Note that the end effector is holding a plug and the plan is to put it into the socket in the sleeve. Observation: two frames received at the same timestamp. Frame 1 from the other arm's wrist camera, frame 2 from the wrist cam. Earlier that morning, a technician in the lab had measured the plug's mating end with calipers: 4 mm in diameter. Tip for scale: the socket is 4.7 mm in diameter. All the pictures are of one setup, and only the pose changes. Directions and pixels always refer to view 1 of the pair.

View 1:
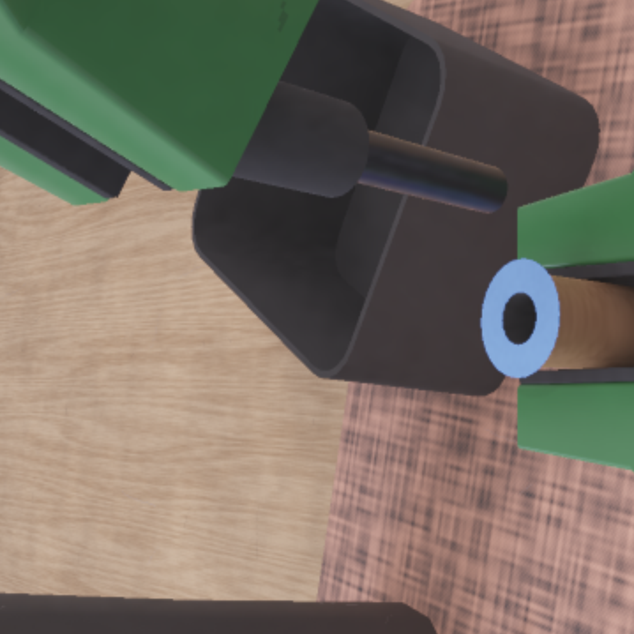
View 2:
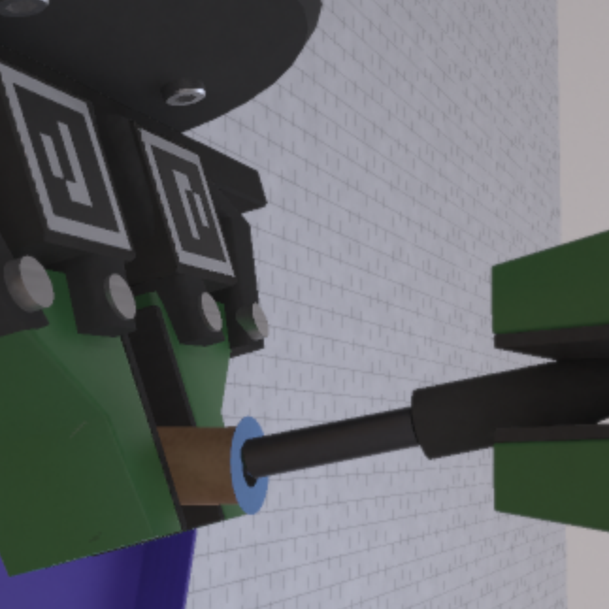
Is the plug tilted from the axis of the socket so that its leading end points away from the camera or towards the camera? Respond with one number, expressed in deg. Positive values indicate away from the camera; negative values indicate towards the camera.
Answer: 10

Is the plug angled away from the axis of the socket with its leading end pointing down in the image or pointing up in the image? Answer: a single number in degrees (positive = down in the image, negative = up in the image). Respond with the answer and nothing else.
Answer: 1
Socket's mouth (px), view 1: (519, 318)

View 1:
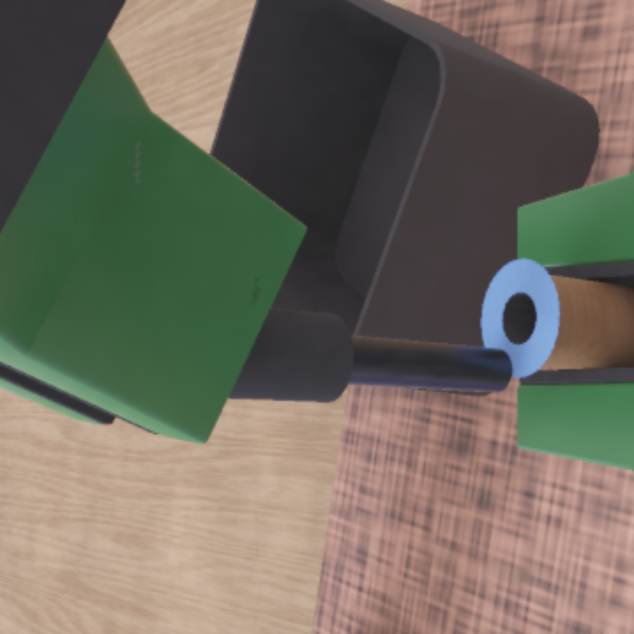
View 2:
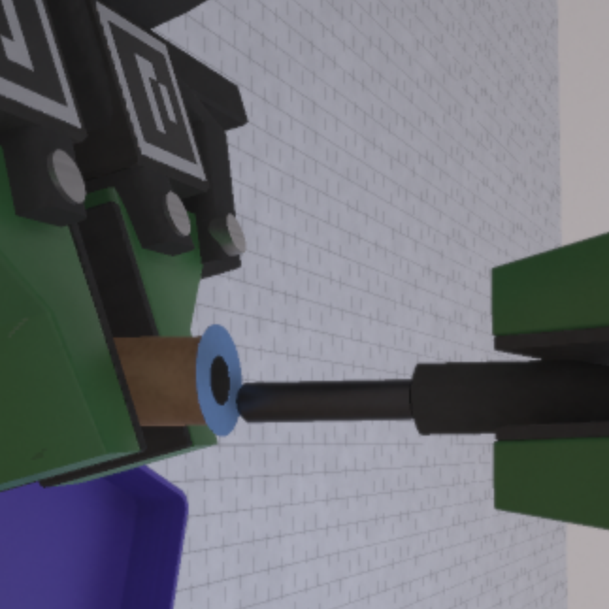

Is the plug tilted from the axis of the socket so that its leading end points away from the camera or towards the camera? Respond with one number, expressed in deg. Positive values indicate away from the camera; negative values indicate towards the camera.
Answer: 0

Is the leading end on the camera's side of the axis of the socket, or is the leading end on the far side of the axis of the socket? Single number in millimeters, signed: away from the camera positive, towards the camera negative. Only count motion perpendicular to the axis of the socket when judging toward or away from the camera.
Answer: 1.6

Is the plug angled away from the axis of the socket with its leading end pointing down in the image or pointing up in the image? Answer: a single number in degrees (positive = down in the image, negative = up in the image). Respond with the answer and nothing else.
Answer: 1
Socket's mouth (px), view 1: (519, 318)
